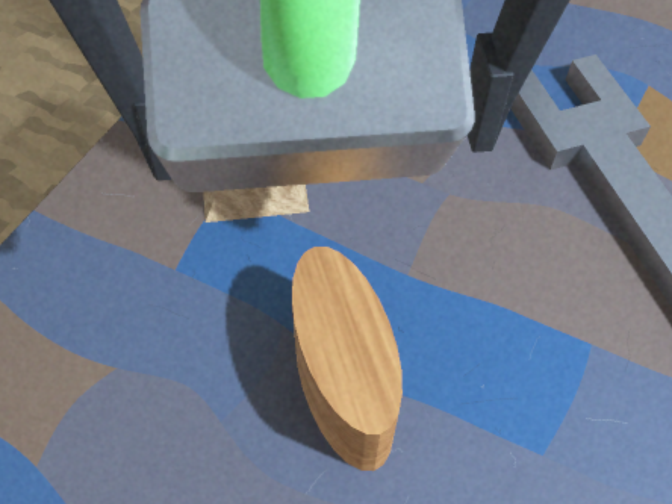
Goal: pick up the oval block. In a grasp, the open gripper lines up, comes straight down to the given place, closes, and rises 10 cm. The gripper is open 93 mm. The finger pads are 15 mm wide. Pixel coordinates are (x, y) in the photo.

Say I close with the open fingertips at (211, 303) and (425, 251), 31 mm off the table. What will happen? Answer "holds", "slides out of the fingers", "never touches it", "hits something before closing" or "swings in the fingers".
holds
